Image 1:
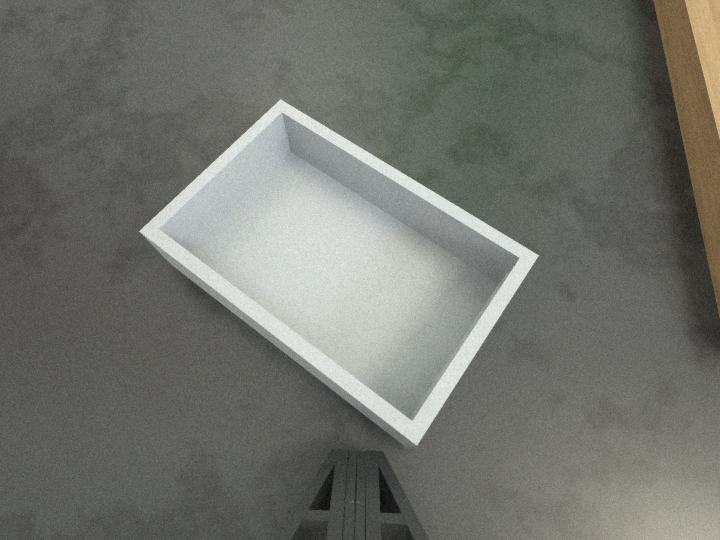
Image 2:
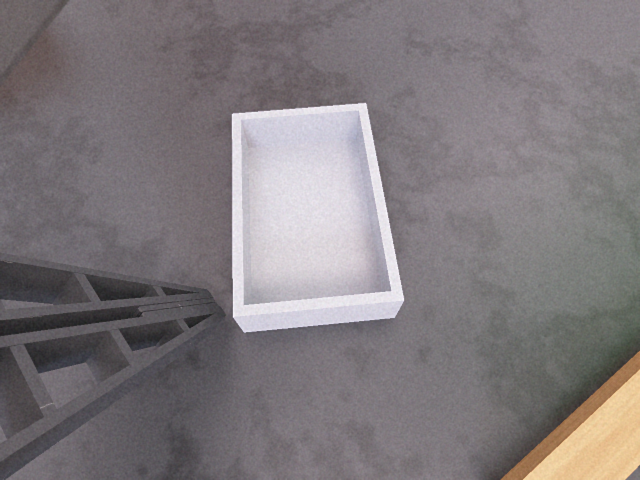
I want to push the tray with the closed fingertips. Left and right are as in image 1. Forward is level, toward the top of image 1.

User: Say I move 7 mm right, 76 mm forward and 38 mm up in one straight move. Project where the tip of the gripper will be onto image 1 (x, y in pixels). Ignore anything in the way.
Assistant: (386, 153)

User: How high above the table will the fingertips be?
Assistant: 44 mm

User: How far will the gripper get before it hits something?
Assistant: About 7 mm
